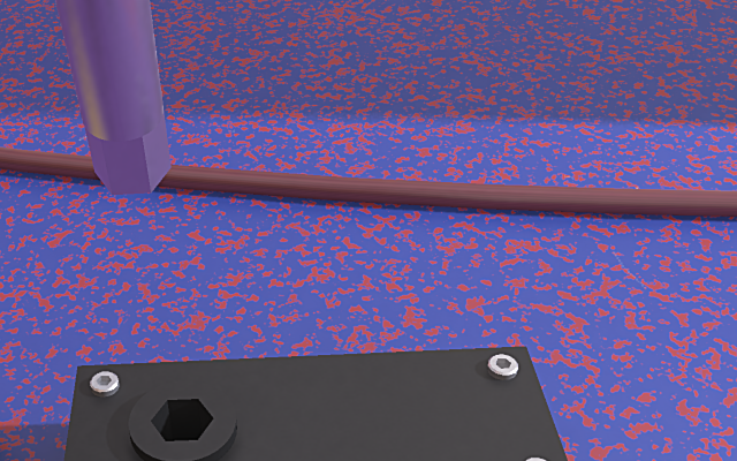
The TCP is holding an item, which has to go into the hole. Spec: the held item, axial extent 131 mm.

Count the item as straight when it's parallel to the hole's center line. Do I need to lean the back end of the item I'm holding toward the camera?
No.
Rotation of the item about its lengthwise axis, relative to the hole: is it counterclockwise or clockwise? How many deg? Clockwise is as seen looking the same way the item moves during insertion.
0.0°
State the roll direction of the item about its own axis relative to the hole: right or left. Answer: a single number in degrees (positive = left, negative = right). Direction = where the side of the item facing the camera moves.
0.0
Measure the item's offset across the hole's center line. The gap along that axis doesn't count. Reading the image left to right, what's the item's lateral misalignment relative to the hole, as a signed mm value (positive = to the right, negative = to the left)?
-2.4 mm
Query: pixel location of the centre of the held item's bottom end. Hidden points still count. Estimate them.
(133, 173)
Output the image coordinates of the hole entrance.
(182, 419)
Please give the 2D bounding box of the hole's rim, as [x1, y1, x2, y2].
[152, 398, 211, 441]
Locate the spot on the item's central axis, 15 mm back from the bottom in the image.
(116, 79)
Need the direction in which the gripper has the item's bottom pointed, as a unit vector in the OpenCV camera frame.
[0.07, 0.57, 0.82]
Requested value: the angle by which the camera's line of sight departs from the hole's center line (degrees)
41.8
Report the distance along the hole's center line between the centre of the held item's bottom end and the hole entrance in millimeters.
48.1 mm
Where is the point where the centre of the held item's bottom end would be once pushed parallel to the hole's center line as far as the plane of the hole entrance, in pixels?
(167, 420)
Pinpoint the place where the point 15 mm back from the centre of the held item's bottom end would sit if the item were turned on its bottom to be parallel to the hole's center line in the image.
(118, 64)
